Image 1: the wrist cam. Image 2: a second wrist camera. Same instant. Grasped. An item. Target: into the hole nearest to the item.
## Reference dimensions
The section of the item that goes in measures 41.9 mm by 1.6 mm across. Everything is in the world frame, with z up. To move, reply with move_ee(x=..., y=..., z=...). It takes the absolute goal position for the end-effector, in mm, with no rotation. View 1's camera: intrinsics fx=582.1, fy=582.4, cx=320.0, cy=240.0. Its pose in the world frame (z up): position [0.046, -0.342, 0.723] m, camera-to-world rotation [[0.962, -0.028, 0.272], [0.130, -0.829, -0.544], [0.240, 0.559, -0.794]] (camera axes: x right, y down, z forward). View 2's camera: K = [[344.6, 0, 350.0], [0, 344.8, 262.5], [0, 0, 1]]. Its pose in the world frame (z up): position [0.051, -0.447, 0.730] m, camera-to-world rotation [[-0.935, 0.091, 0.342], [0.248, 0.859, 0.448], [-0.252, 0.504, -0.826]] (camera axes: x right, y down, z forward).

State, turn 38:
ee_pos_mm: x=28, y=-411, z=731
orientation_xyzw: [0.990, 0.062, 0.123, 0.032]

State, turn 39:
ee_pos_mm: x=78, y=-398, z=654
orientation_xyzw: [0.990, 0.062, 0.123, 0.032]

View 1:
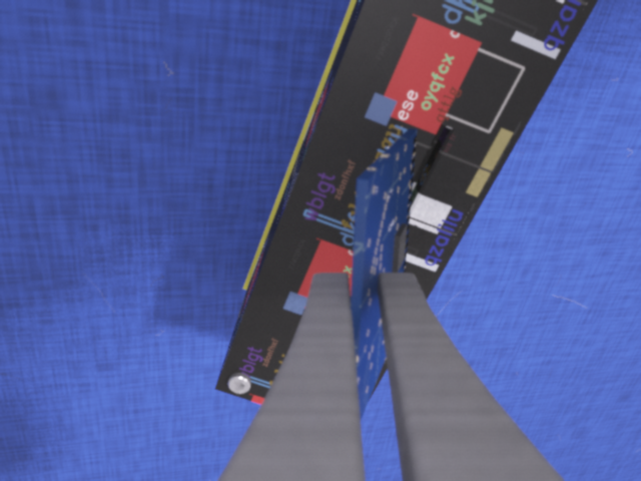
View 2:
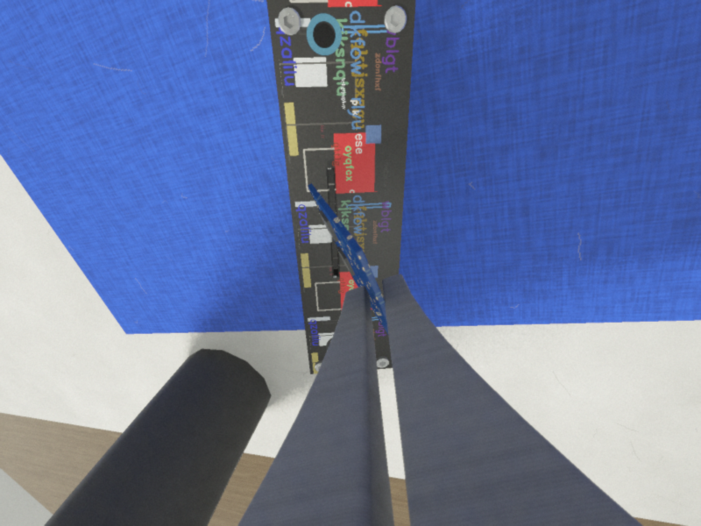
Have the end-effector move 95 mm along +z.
move_ee(x=78, y=-398, z=749)
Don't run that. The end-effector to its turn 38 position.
move_ee(x=28, y=-411, z=731)
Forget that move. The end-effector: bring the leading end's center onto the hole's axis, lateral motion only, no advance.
move_ee(x=78, y=-398, z=654)
